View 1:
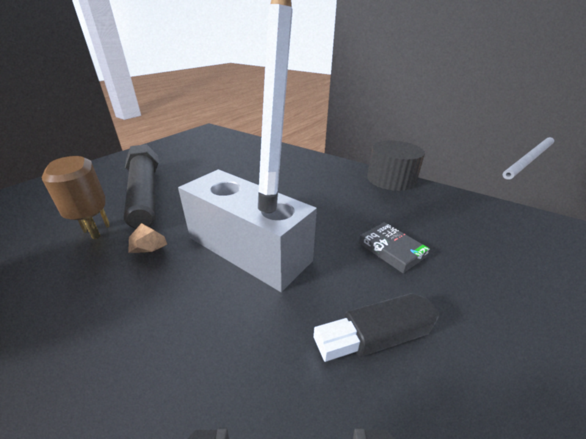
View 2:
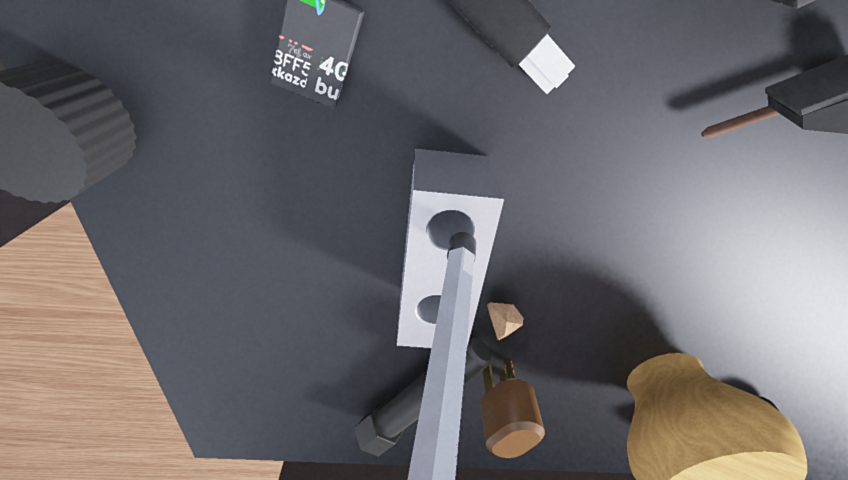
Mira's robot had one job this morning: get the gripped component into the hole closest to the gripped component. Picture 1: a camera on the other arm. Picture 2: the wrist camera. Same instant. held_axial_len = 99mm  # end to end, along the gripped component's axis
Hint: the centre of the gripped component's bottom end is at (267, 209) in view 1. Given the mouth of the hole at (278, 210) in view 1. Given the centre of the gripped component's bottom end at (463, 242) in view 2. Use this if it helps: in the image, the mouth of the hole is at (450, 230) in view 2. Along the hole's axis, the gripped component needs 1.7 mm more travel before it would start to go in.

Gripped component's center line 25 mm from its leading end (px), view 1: (270, 159)
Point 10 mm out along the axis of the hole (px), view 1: (277, 193)
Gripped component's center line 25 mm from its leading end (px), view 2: (456, 289)
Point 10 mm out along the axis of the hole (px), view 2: (452, 247)
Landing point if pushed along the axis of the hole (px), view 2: (462, 239)
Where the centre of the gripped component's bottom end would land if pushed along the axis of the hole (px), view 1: (267, 212)
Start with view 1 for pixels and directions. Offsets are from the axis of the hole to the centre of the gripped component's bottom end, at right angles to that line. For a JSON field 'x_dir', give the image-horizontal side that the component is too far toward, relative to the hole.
left
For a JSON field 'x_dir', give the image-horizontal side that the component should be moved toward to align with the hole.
right
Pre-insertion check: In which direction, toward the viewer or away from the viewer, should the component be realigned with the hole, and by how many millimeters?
Away from the viewer, 1.6 mm
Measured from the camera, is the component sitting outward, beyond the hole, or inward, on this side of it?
Inward
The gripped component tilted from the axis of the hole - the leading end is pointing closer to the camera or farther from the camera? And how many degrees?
7° closer
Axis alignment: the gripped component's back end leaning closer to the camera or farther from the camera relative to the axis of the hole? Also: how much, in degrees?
7° farther
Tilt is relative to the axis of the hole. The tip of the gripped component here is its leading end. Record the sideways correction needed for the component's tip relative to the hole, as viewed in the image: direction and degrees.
Right, 6°
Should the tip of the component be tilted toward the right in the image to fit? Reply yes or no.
yes
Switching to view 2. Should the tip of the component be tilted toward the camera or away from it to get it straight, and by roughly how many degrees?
Toward the camera, 2°
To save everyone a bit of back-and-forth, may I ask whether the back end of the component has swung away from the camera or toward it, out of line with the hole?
Toward
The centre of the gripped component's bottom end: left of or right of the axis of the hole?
Right
